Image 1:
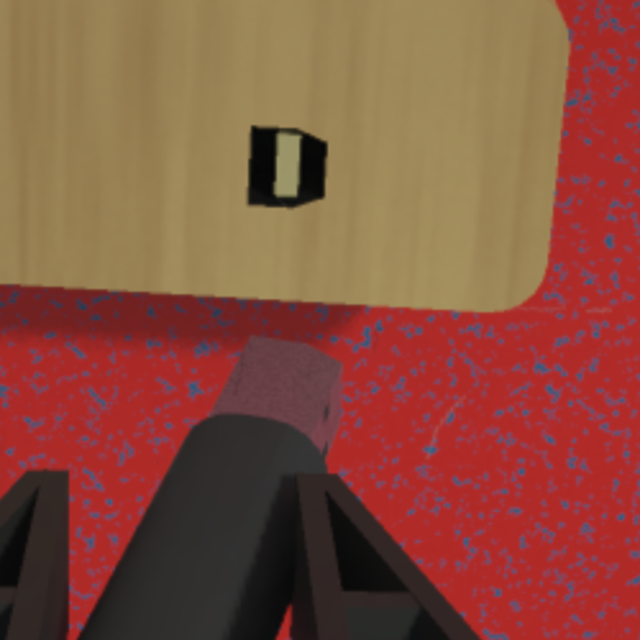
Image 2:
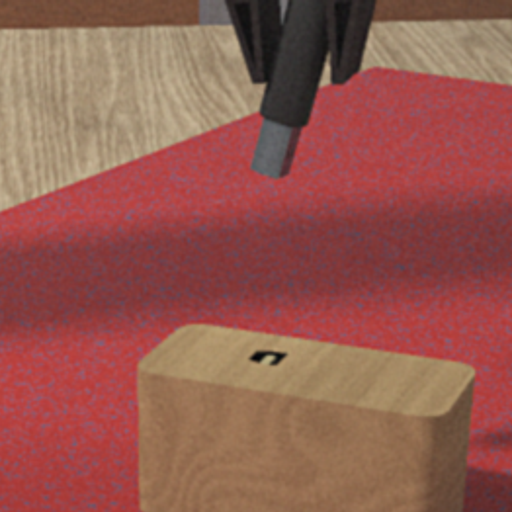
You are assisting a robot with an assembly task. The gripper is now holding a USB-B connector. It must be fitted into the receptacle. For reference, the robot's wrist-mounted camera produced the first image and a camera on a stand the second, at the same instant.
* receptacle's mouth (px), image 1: (287, 168)
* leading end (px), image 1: (296, 384)
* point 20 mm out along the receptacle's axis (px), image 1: (280, 241)
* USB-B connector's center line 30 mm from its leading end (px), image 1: (182, 632)
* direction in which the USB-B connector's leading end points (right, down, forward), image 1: [0.25, -0.41, 0.88]
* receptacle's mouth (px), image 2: (267, 357)
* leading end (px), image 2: (268, 172)
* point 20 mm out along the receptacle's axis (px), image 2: (269, 275)
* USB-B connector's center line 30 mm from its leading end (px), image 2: (305, 37)
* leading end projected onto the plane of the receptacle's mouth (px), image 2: (263, 351)
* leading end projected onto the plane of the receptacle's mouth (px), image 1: (307, 197)
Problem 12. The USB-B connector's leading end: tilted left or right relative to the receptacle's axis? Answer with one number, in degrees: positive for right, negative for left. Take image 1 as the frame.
12
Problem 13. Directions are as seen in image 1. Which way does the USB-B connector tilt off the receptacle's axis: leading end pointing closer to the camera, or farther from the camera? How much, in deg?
closer, 7 degrees
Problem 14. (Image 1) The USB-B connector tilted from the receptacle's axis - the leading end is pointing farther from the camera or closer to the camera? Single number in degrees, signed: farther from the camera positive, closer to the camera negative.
-7
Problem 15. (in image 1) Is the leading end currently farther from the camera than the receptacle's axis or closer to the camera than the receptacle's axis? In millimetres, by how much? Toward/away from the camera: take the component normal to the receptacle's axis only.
farther, 3.0 mm
